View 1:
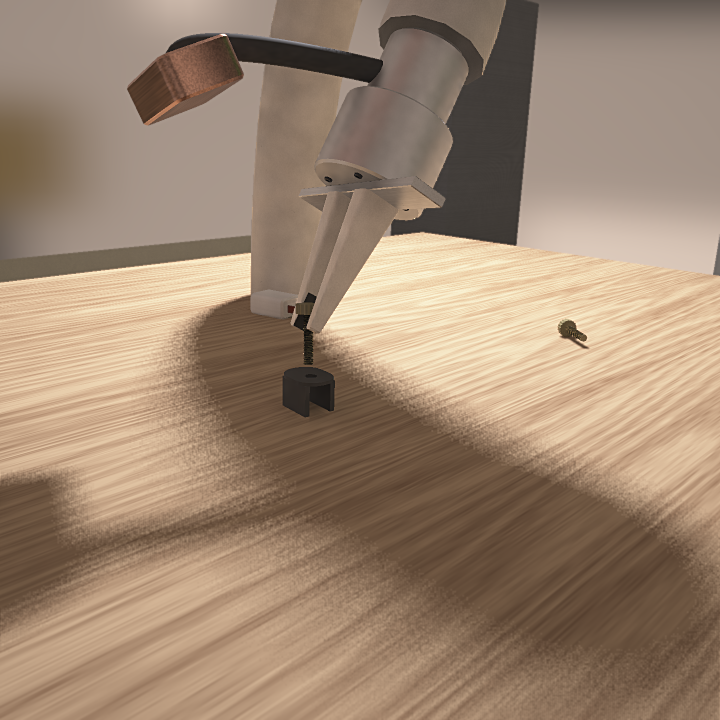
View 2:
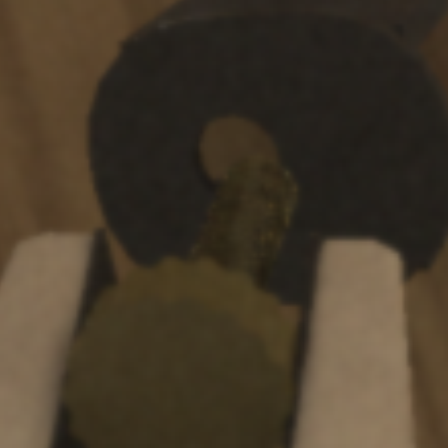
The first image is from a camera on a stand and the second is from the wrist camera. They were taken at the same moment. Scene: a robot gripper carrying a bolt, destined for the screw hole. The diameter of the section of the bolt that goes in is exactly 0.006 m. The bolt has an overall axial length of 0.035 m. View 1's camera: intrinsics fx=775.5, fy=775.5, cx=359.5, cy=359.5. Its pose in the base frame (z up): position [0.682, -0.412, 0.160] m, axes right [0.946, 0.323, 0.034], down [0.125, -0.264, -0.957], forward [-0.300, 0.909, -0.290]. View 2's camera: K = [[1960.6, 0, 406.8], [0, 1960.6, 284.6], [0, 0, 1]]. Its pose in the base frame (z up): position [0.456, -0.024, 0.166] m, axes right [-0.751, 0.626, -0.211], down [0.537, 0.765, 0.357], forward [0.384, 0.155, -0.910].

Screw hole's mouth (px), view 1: (310, 376)
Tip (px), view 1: (308, 364)
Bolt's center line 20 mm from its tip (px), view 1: (308, 330)
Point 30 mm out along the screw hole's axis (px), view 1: (311, 325)
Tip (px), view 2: (259, 190)
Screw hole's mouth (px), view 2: (235, 160)
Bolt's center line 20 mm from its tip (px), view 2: (217, 298)
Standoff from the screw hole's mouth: 6.0 mm
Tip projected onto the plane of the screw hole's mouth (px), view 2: (280, 167)
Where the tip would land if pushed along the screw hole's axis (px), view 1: (308, 374)
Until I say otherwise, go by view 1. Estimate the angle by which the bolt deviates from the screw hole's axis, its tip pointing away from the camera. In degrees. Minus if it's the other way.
-8
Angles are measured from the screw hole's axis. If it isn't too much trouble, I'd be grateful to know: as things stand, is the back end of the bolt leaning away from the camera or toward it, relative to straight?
Away
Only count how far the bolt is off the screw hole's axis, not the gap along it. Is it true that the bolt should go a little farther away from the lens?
No
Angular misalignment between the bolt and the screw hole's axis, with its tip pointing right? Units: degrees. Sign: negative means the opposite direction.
1
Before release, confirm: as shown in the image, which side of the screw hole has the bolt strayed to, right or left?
Left
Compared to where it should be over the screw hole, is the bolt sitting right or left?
left
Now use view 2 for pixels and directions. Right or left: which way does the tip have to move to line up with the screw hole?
Left
